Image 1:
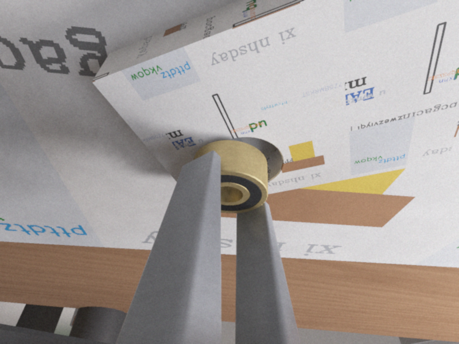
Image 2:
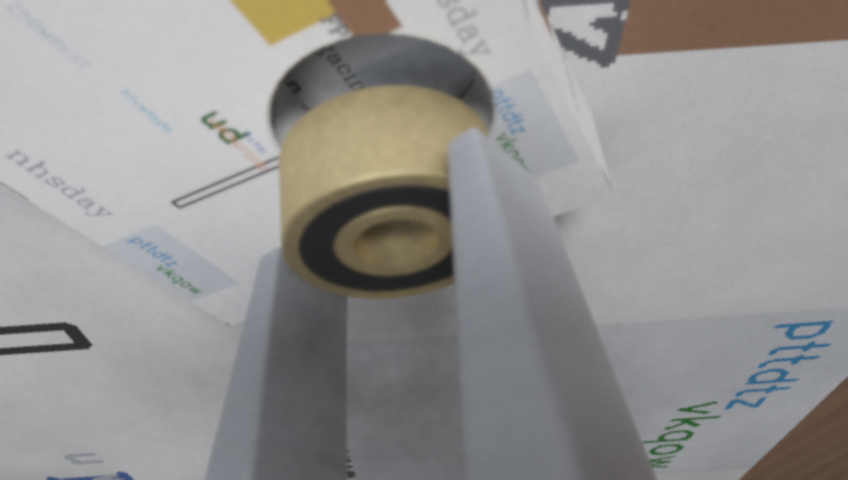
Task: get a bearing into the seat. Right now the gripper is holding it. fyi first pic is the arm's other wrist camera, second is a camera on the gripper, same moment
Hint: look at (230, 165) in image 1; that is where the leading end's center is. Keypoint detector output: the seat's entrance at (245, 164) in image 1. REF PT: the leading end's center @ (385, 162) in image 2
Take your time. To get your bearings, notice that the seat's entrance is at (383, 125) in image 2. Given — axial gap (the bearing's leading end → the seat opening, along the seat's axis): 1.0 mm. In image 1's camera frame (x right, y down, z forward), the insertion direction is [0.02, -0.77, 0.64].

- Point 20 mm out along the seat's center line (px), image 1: (246, 212)
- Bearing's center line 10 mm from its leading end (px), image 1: (228, 188)
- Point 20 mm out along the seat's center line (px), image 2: (390, 264)
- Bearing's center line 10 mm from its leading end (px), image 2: (394, 227)
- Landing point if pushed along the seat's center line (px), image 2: (385, 156)
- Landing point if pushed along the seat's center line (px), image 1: (230, 163)
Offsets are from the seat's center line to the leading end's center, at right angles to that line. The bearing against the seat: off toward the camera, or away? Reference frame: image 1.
toward the camera
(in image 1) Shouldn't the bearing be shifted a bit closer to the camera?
No
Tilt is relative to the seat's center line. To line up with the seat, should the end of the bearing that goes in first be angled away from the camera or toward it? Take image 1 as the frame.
away
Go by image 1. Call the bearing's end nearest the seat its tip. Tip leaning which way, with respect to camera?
Toward the camera.
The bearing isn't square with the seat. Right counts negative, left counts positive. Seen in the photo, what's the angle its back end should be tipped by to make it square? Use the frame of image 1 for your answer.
-2°
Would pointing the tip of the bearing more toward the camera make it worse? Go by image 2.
Yes
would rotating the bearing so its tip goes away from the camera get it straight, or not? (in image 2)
yes
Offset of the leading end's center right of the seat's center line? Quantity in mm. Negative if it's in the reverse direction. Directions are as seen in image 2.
0.1
